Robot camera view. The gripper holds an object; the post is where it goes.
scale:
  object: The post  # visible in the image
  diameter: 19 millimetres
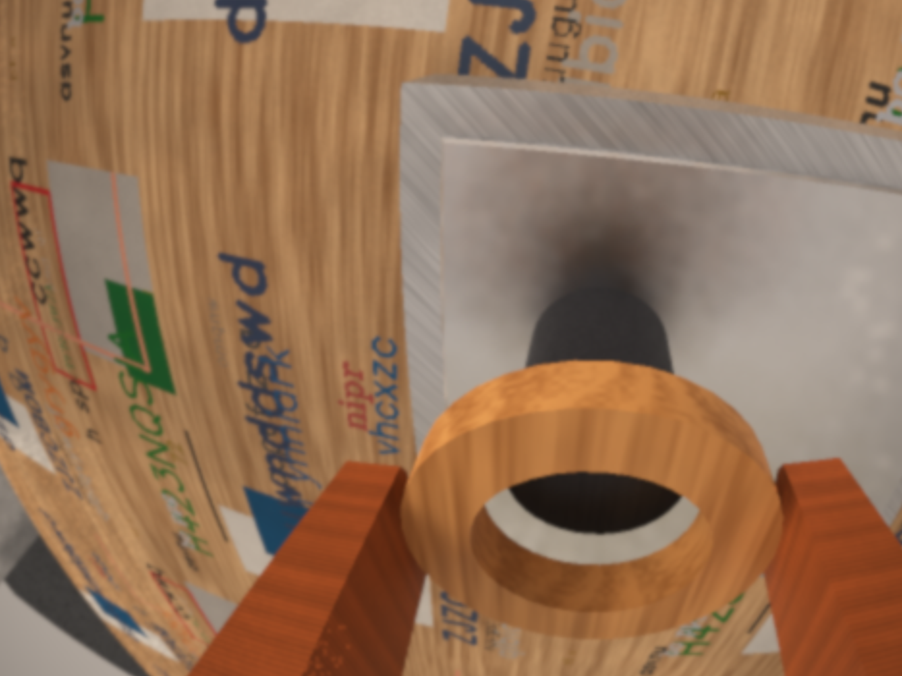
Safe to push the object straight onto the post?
Yes. It's lined up and straight, so slide it straight on.
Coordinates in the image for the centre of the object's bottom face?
(592, 502)
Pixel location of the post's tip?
(596, 477)
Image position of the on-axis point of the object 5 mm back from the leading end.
(591, 542)
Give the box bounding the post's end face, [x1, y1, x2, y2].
[504, 405, 690, 534]
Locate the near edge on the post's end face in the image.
(598, 405)
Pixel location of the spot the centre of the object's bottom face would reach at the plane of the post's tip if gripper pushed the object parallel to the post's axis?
(593, 475)
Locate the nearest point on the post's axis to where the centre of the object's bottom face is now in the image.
(596, 504)
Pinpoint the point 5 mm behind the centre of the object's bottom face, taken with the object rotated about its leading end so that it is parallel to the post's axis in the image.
(591, 541)
